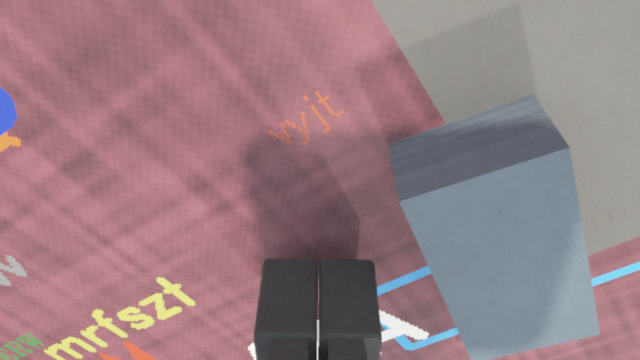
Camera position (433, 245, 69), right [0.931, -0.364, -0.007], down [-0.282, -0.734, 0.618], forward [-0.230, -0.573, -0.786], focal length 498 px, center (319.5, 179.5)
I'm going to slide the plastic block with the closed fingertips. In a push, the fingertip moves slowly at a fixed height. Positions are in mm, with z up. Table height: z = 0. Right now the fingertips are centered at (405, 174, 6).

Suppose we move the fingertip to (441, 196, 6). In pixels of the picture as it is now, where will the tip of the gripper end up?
(487, 144)

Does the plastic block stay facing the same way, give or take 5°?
No.
